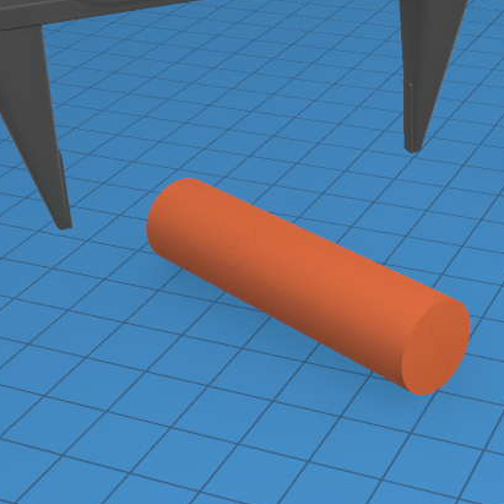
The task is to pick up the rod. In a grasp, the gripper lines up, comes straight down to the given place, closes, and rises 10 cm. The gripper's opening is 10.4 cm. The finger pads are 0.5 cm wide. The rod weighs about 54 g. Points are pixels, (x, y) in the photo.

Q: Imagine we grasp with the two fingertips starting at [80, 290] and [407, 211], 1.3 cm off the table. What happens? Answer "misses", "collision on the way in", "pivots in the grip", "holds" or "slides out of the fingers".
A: holds
